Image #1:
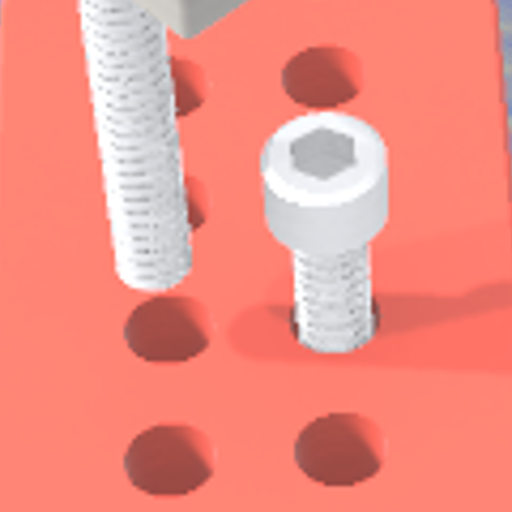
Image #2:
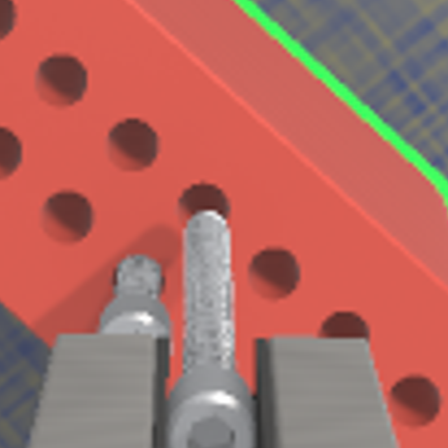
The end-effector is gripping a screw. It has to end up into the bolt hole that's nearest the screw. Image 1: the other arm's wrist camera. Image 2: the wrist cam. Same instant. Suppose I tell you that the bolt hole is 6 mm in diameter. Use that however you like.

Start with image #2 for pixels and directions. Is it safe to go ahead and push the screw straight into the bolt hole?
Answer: Yes. It's lined up and straight, so slide it straight in.
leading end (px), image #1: (155, 264)
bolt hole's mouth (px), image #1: (169, 329)
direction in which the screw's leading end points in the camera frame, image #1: [0.10, 0.56, 0.82]
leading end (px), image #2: (207, 232)
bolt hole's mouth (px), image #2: (203, 209)
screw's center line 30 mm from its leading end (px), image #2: (209, 382)
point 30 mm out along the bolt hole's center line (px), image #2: (205, 349)
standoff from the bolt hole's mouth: 6.0 mm
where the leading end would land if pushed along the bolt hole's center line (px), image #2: (206, 208)
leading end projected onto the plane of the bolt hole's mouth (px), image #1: (163, 327)
